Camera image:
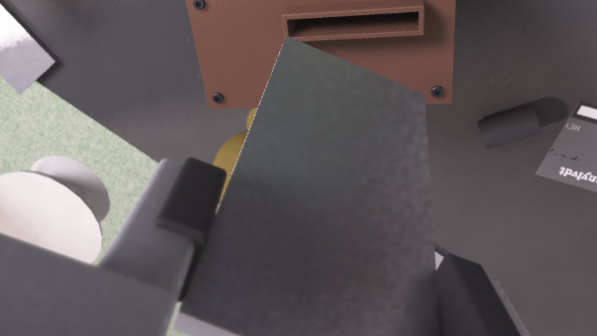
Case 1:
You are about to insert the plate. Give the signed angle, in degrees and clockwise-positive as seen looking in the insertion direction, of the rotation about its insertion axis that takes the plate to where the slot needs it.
-28°
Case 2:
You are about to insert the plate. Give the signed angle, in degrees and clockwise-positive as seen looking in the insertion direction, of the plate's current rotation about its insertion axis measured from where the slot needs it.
+28°
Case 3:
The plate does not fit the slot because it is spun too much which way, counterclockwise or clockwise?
clockwise
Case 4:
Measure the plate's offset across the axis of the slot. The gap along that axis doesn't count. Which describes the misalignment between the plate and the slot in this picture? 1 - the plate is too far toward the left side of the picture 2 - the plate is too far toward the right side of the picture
2
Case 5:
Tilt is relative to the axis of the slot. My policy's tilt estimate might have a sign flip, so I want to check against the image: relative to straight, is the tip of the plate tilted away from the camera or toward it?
The tip is tilted toward the camera.
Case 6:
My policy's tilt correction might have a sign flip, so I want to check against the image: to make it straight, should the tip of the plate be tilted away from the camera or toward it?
The tip should be tilted away from the camera.
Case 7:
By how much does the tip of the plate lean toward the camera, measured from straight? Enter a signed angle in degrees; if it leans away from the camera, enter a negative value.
3°
